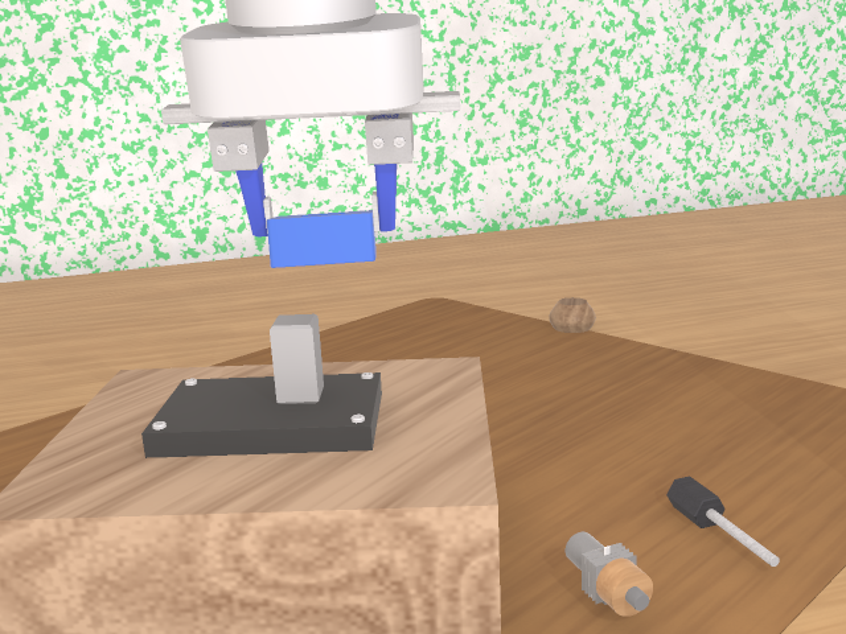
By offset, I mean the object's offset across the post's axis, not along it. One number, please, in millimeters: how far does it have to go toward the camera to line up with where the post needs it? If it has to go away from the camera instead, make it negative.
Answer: +3.7 mm

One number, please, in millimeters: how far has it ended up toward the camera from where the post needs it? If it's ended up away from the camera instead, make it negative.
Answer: -3.7 mm

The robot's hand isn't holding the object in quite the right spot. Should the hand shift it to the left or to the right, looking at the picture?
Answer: It should shift it to the left.

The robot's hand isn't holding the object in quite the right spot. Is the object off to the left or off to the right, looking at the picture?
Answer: It's off to the right.

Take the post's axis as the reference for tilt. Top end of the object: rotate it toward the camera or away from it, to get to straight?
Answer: Toward

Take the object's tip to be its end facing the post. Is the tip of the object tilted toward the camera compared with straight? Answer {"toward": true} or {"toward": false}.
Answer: {"toward": true}

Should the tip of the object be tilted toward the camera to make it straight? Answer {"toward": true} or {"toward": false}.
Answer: {"toward": false}
